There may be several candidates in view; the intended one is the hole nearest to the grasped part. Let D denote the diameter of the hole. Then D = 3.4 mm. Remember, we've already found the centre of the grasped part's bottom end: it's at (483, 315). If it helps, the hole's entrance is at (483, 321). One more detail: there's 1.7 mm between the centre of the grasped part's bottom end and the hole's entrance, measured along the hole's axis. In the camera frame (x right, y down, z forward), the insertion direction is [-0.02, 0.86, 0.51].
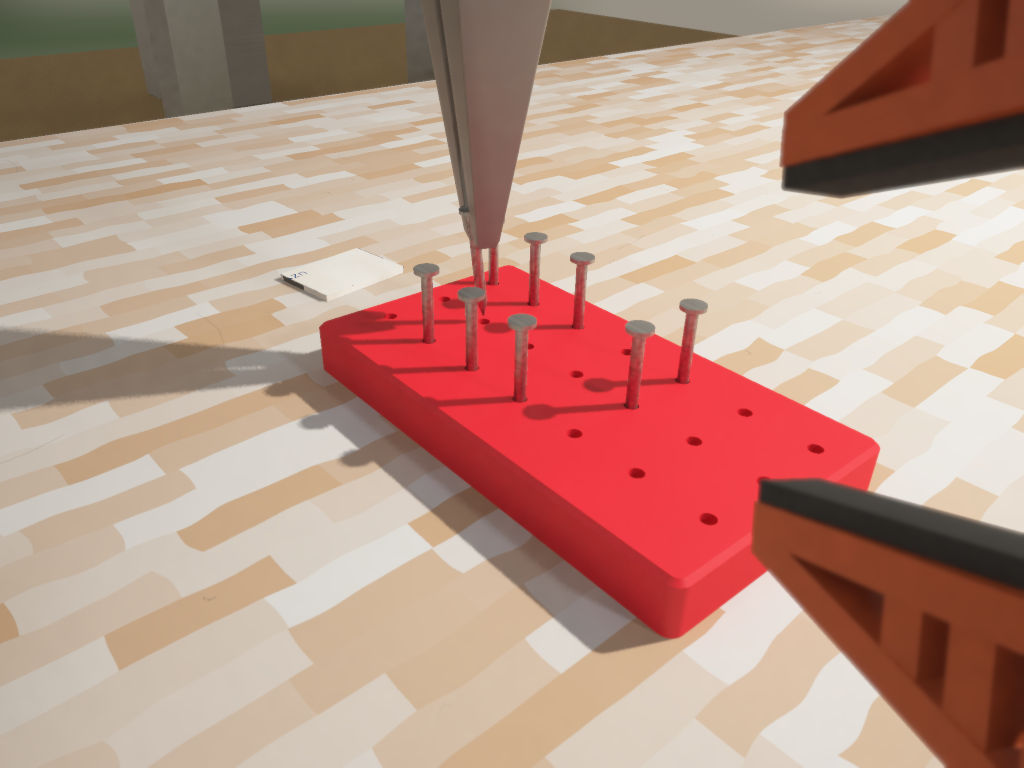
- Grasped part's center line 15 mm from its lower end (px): (477, 262)
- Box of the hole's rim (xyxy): [477, 318, 490, 324]
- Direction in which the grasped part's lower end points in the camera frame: [0.08, 0.84, 0.54]
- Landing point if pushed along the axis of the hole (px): (483, 321)
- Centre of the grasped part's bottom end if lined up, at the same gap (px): (483, 315)
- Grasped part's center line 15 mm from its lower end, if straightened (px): (483, 261)
